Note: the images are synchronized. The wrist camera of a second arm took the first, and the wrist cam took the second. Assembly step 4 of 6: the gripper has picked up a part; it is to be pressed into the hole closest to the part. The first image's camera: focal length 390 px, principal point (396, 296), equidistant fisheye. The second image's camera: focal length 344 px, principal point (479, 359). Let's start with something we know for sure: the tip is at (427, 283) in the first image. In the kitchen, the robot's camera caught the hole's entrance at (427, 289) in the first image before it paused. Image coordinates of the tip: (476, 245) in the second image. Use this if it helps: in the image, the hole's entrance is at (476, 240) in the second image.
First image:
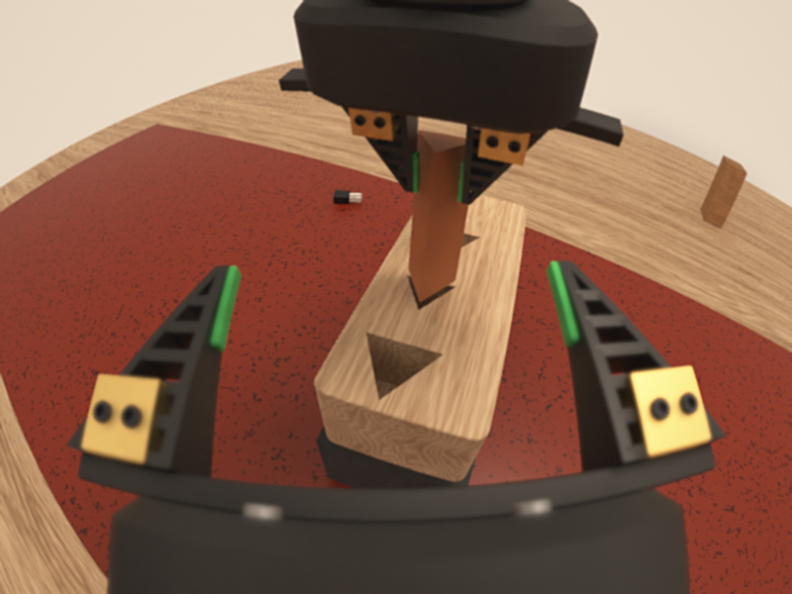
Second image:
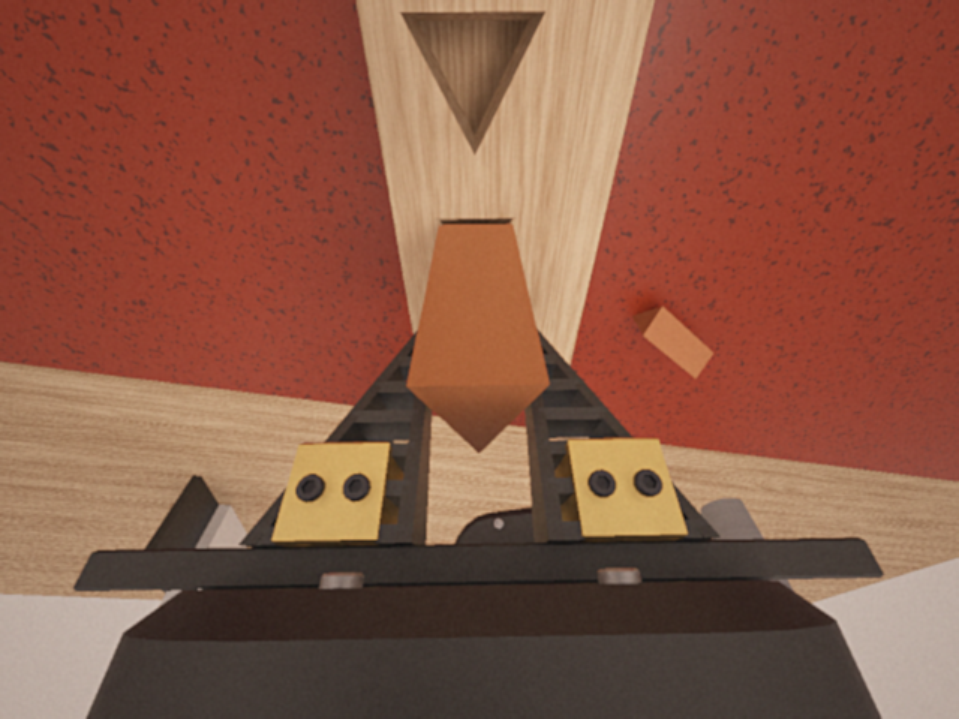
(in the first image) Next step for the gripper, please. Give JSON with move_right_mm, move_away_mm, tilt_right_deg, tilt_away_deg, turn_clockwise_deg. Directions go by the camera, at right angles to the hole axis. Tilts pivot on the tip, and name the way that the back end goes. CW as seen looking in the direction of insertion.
{"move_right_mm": 0.0, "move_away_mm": 0.0, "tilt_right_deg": 0, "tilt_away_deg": 0, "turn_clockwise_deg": 0}
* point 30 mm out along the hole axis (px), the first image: (432, 245)
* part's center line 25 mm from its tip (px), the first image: (432, 245)
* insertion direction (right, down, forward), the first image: [-0.04, 0.72, 0.69]
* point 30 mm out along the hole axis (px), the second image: (476, 278)
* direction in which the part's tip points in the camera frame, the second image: [-0.01, -0.67, 0.74]
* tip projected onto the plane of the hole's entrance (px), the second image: (476, 240)
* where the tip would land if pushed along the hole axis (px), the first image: (427, 289)
